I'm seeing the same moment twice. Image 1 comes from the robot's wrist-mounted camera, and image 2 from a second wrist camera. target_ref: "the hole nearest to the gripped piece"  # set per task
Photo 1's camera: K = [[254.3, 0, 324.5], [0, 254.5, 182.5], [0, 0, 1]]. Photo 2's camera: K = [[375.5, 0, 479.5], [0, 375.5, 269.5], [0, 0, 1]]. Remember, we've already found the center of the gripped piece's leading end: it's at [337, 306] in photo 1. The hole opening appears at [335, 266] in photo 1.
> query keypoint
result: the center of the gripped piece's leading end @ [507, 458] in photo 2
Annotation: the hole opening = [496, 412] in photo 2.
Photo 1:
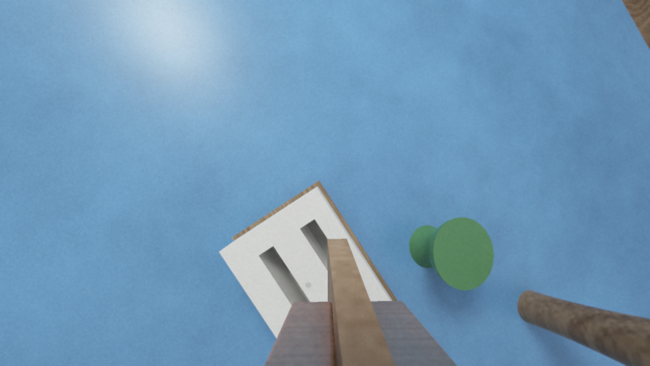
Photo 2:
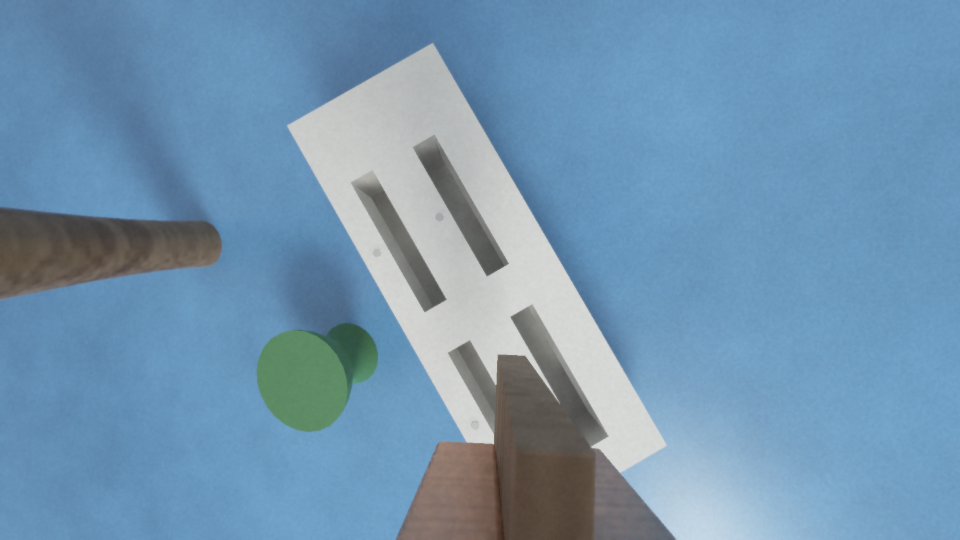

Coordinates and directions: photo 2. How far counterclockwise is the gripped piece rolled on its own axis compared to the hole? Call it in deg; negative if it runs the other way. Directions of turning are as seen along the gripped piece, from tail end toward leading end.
-33

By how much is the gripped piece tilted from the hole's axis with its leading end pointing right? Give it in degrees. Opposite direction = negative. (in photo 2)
0

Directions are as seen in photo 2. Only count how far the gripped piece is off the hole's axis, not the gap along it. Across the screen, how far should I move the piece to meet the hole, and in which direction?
1.0 mm to the left

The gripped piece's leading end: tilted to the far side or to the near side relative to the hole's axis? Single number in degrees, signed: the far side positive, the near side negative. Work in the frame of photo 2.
4

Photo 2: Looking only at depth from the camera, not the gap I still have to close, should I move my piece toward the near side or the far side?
Toward the far side.

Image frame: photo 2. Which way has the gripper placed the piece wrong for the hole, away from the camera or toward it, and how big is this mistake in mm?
Toward the camera, 1.1 mm.
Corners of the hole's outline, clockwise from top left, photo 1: [299, 228], [314, 218], [370, 304], [356, 314]
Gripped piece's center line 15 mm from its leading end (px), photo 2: [513, 504]
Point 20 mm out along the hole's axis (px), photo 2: [500, 450]
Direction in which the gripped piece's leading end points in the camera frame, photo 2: [0.02, 0.09, 1.00]
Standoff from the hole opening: 0.0254 m
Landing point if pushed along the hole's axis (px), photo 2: [499, 407]
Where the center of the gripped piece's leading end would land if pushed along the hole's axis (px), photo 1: [333, 270]
